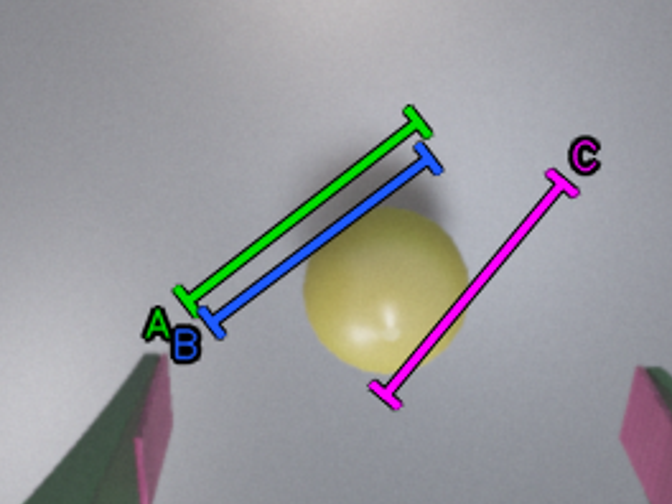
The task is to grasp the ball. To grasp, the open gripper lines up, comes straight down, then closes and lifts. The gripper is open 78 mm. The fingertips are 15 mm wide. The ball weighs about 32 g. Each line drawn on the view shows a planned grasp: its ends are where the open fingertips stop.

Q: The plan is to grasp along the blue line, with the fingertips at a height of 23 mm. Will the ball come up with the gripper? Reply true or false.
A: false
